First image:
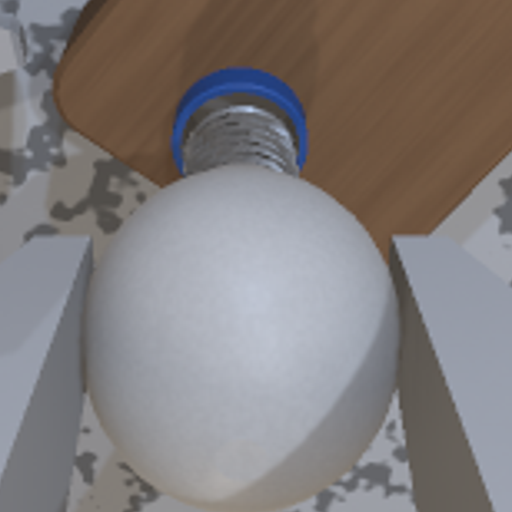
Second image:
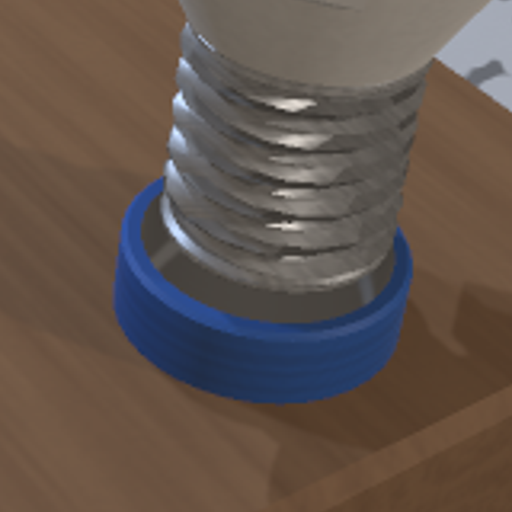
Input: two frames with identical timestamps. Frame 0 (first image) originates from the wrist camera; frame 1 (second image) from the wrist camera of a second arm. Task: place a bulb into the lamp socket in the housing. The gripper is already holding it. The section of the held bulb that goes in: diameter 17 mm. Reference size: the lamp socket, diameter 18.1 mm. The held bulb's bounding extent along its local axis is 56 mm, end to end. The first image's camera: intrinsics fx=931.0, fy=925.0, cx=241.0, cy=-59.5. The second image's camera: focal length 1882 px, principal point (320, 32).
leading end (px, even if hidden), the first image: (241, 152)
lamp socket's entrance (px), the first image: (239, 146)
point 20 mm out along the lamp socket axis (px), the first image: (239, 224)
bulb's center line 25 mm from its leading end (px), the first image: (241, 256)
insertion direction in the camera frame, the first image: [0.00, -0.30, 0.95]
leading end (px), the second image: (275, 223)
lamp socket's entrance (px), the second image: (268, 240)
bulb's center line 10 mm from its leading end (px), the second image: (296, 104)
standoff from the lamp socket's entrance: 1 mm
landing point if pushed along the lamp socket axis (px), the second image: (273, 239)
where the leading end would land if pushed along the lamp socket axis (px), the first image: (241, 147)

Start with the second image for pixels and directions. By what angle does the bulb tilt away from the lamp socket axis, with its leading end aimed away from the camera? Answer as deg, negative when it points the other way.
0
